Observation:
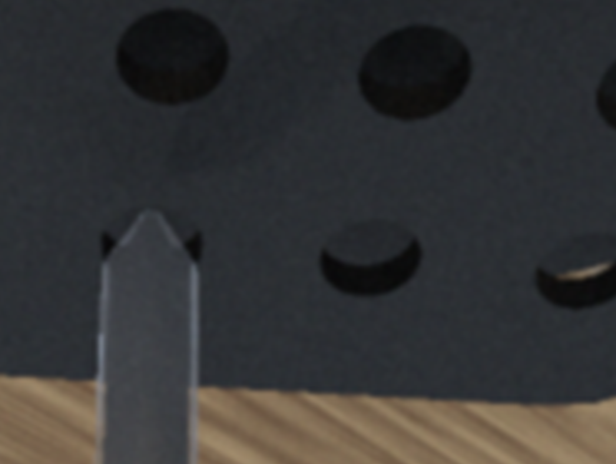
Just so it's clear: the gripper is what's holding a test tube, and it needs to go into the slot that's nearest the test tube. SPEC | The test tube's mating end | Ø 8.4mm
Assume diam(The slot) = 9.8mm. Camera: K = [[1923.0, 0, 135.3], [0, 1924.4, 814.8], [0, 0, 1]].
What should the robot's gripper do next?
Tilt the test tube's tail end 2° to the far side, pivoting on its tip. Shift the test tube 6.8 mm to the far side. Then slide it straight in.
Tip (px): (150, 219)
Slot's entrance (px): (151, 246)
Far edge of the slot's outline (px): (152, 284)
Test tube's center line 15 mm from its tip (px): (148, 335)
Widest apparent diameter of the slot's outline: 103 px
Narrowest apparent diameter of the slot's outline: 79 px
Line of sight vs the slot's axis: 43°
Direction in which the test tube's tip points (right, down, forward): [0.02, -0.84, 0.55]
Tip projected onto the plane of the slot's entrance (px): (150, 189)
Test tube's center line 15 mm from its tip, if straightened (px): (151, 339)
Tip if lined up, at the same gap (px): (152, 275)
